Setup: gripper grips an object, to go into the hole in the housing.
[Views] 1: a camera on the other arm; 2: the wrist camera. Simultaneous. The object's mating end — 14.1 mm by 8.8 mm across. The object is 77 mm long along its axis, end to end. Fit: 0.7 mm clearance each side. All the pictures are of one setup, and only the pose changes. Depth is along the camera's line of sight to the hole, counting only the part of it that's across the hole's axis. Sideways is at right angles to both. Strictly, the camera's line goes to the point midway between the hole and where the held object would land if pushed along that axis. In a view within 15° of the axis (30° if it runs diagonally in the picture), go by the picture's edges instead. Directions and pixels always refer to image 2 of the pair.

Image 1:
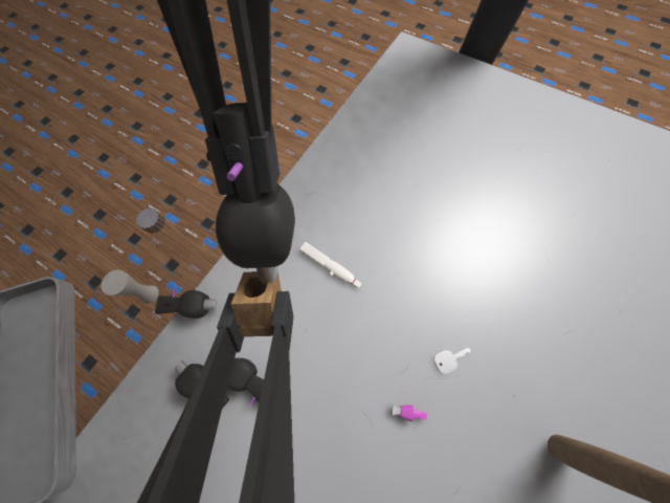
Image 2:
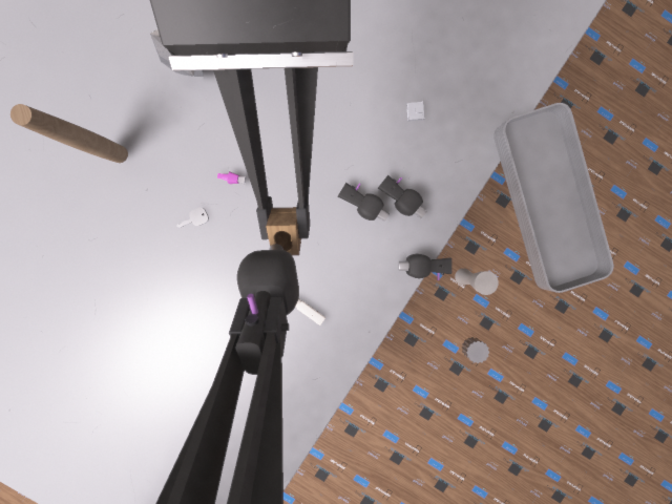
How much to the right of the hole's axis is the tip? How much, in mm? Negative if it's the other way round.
-2.2
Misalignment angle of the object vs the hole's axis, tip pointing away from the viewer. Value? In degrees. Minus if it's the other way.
0
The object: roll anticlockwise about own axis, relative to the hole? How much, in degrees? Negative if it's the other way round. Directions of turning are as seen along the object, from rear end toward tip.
1
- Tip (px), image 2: (277, 252)

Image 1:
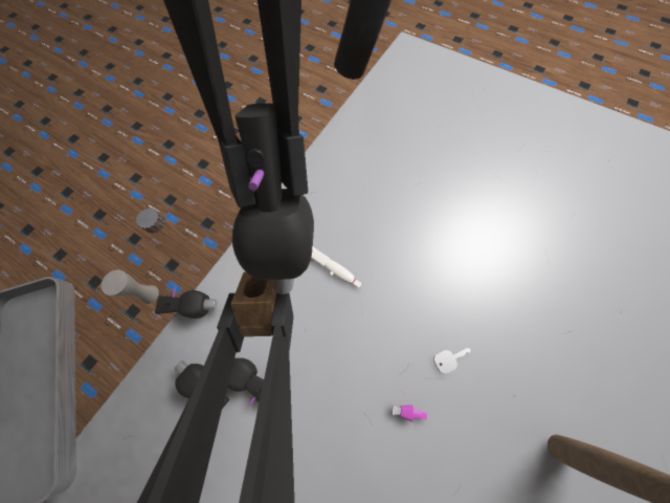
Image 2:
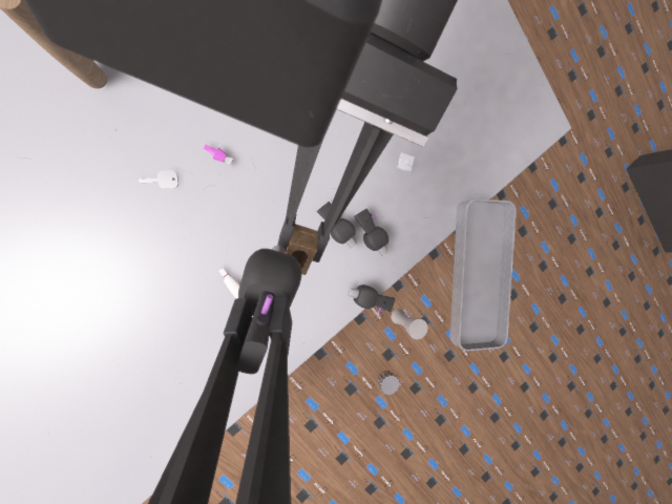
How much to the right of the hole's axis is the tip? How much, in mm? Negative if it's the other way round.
-13.9
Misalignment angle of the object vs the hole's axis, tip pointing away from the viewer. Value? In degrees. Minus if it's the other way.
1
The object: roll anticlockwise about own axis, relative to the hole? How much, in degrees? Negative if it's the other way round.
0
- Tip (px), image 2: (277, 253)

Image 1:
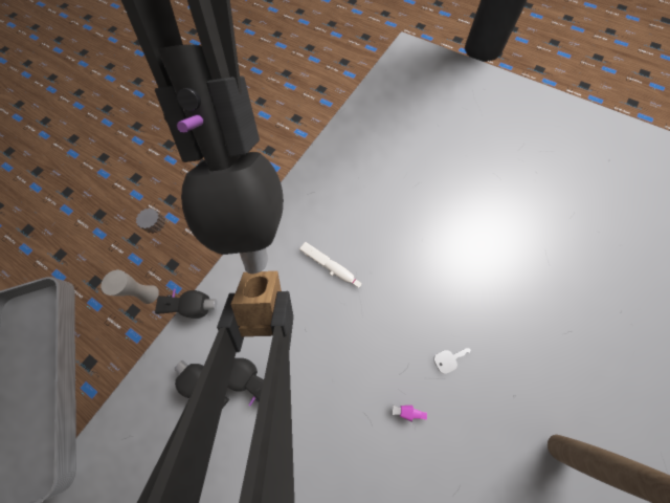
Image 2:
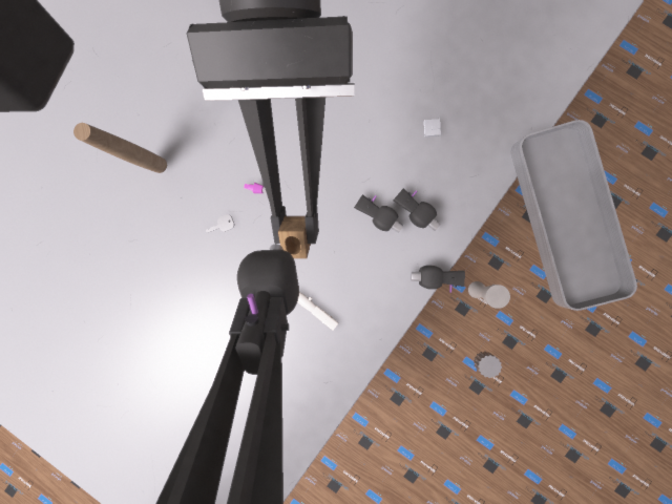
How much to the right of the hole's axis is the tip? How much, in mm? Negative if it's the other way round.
-8.2
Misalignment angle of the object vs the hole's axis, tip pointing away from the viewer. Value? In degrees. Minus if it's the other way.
0
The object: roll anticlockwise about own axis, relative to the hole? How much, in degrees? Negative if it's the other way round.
0
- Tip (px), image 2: (277, 252)
